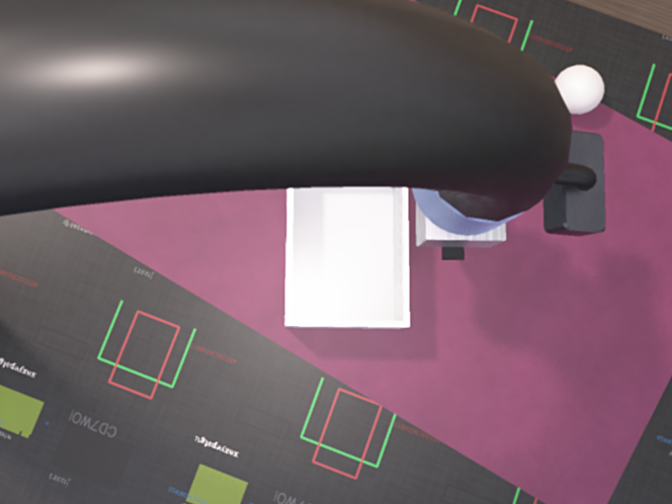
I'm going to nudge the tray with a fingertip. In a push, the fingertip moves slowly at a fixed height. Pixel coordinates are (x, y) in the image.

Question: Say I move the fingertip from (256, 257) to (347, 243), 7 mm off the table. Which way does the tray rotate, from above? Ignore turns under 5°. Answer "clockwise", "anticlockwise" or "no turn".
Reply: no turn
